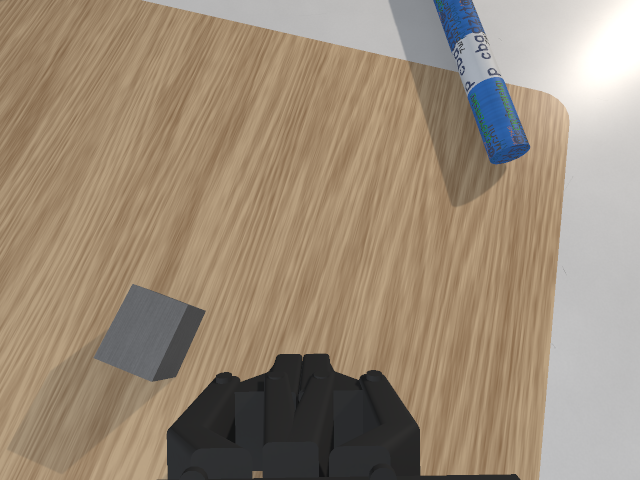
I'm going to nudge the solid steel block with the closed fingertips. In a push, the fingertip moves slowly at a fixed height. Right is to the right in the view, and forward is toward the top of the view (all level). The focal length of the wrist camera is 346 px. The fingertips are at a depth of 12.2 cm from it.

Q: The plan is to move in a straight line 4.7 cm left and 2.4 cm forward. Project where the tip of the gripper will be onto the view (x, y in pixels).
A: (177, 320)

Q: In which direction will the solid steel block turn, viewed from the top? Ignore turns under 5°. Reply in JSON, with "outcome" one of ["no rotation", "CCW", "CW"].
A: {"outcome": "CCW"}
